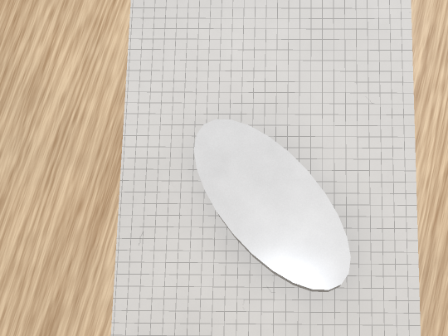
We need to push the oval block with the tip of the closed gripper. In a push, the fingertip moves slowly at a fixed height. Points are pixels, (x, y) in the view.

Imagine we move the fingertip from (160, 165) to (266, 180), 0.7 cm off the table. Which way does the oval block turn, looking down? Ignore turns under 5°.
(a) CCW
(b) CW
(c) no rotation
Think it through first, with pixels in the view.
In the view, it goes mostly right.
The center of mass is at (271, 205).
The push's line passes above the center of mass.
Pushing right, above the center of mass, turns it clockwise.
Answer: b
